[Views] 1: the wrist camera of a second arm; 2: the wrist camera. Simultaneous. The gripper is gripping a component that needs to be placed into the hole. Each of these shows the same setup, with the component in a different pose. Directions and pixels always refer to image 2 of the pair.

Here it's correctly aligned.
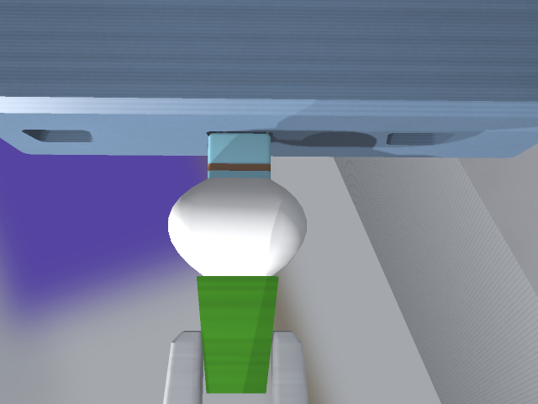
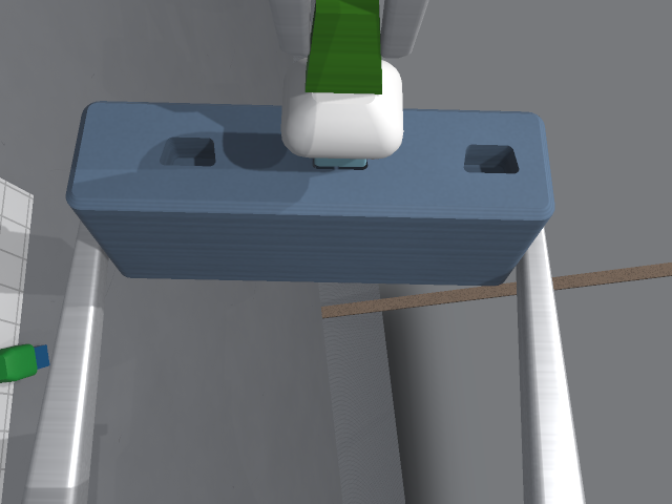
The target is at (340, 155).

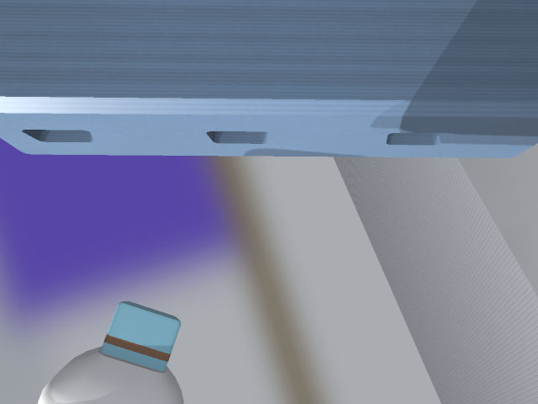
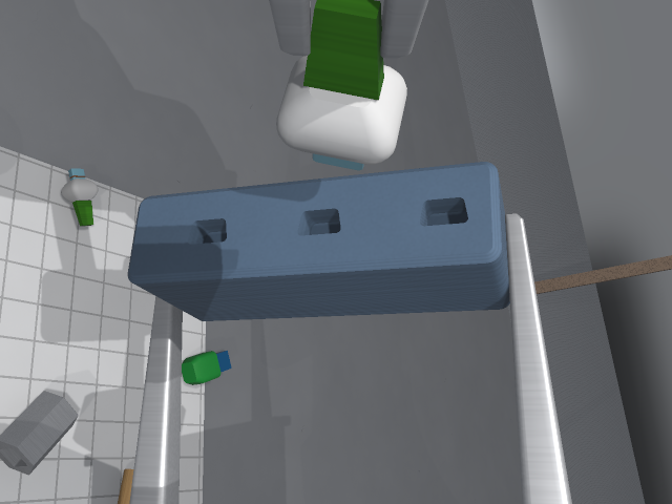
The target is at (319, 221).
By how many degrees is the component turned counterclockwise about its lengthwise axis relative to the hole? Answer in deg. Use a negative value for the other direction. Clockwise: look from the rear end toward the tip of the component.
-10
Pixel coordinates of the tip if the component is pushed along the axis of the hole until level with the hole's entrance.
(375, 213)

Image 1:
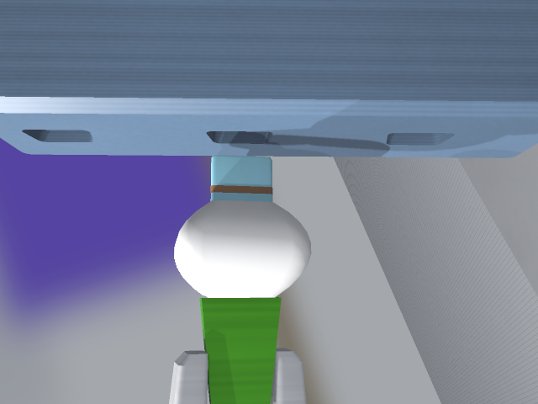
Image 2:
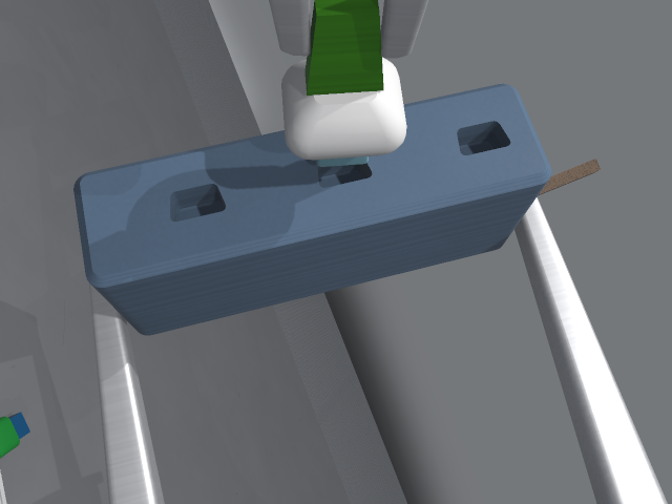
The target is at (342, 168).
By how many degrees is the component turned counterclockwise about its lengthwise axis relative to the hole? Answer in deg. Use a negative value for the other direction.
-10
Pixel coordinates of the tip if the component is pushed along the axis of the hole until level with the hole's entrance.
(340, 161)

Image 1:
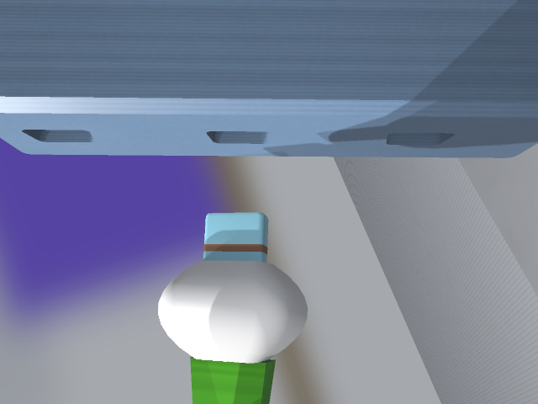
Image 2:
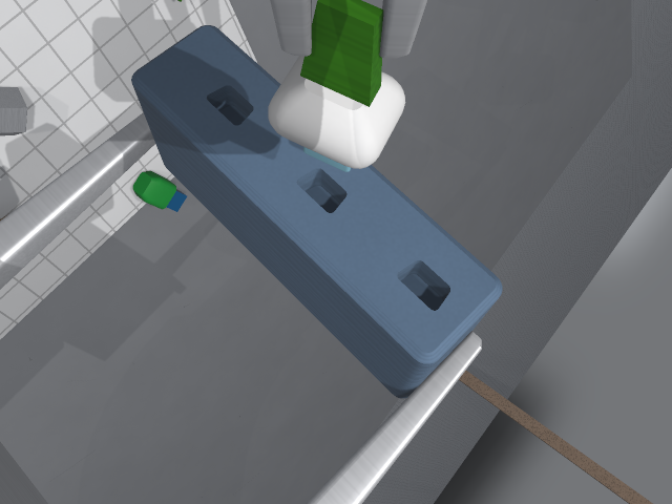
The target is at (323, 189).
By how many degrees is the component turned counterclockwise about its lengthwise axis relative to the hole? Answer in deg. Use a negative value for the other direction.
20
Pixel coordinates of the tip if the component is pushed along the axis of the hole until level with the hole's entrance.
(329, 183)

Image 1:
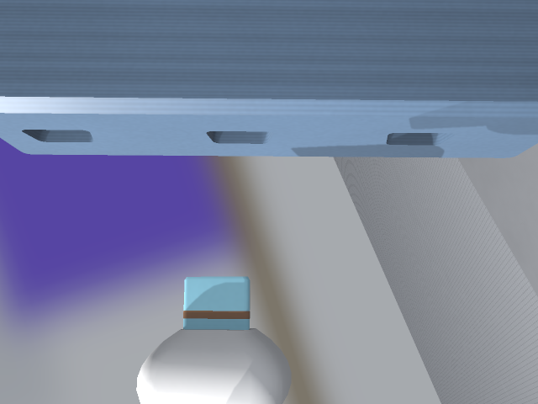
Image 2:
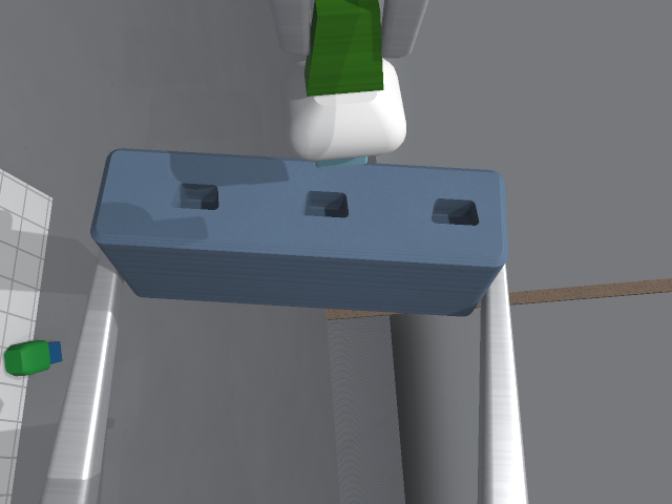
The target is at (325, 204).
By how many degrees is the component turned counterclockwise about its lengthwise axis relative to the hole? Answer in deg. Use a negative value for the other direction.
10
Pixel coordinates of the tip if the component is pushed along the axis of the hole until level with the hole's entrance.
(337, 208)
